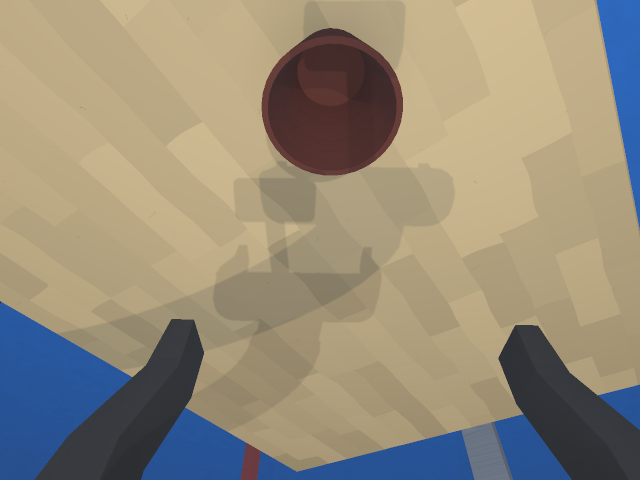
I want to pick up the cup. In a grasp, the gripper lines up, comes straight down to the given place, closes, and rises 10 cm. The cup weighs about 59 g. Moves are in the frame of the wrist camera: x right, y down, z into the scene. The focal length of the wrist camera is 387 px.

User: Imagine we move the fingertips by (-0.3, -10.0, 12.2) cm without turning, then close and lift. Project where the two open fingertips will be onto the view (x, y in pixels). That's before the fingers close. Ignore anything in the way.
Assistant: (254, 131) and (408, 133)

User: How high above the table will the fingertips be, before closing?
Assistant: 5.8 cm

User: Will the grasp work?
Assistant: Yes.
